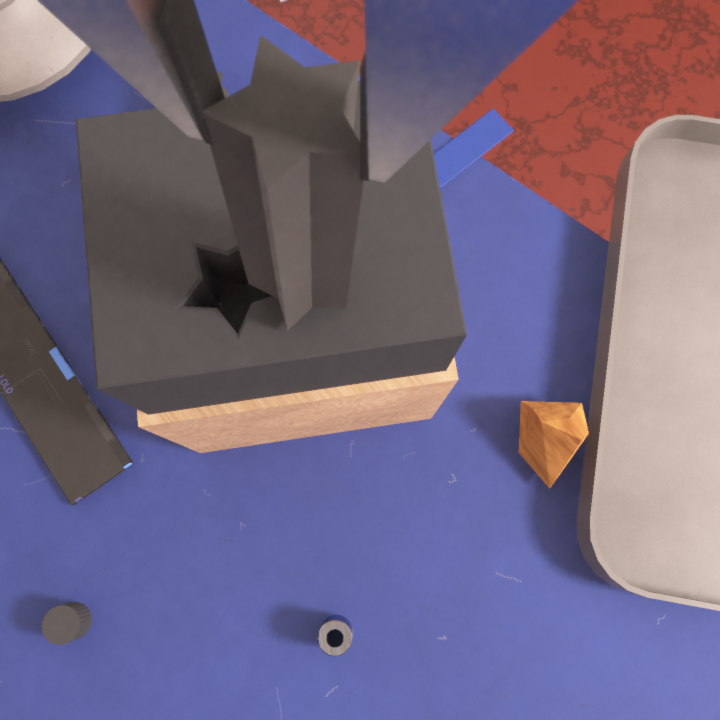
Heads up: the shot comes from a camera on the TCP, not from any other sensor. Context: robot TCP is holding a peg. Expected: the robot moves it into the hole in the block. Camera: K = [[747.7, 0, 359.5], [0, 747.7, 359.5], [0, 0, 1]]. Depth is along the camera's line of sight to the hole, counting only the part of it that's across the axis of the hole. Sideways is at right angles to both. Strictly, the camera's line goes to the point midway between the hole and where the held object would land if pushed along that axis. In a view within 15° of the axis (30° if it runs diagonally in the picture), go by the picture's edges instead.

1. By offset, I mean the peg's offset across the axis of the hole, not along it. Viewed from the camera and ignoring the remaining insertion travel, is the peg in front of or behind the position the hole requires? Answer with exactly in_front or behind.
in_front

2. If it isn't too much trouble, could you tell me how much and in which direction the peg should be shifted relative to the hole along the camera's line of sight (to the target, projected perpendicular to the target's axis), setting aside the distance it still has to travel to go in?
8 mm away from the camera

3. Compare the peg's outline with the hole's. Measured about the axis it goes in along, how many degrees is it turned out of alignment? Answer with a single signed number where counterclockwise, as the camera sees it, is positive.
-22.7 degrees

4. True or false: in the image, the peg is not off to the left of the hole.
True

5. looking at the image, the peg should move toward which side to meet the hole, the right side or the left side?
the left side

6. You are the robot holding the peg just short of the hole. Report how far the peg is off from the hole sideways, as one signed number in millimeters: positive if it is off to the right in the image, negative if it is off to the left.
+19 mm

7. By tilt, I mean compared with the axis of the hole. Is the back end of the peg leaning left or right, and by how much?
Right, 3.1°
